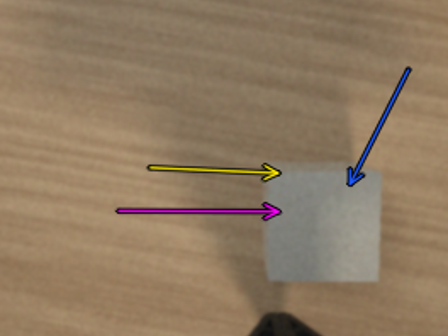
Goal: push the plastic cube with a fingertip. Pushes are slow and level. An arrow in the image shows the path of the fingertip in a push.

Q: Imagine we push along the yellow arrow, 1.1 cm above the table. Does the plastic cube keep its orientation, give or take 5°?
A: No.

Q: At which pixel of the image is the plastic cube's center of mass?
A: (315, 216)

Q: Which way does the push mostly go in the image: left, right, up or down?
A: right
